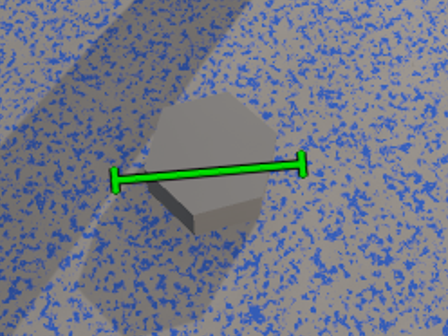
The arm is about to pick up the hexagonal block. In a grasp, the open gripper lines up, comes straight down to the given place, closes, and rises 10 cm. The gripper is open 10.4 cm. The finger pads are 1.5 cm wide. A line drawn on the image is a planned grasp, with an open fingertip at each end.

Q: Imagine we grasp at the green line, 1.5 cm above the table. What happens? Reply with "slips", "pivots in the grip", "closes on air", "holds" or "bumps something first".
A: holds
